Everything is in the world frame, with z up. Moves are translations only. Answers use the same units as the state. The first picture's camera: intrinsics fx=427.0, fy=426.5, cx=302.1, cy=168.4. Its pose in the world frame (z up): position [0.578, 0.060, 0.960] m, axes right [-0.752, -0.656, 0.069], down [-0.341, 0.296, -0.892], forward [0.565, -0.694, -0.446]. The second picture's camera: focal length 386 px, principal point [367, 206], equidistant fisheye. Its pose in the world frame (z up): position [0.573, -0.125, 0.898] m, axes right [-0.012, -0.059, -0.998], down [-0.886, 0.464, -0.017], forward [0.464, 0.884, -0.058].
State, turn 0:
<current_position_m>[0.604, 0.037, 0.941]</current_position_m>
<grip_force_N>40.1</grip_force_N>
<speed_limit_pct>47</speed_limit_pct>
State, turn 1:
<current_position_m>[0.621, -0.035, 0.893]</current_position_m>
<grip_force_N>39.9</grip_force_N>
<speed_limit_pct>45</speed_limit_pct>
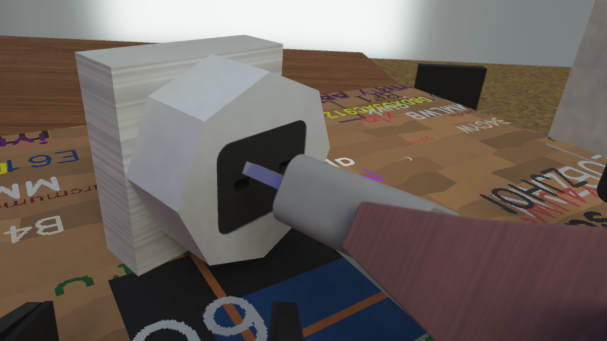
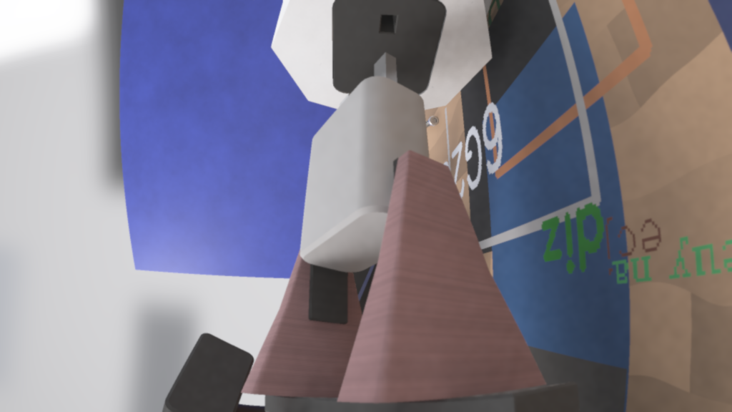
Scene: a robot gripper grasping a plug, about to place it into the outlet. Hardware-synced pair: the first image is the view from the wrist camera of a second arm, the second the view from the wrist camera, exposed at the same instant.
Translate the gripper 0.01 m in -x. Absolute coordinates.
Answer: [0.611, -0.035, 0.893]
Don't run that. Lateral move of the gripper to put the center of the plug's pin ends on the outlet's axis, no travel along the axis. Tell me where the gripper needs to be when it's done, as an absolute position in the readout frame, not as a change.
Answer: [0.621, -0.042, 0.887]
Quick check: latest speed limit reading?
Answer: 45%
